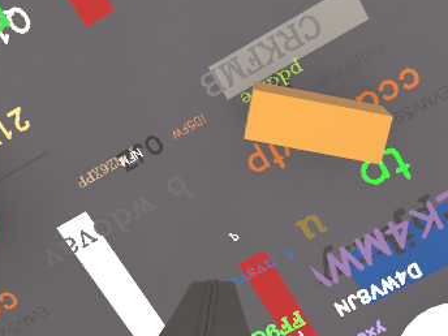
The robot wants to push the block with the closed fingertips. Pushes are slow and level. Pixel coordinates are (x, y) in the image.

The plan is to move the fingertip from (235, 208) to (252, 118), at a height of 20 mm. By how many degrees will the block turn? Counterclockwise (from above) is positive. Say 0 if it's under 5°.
-17
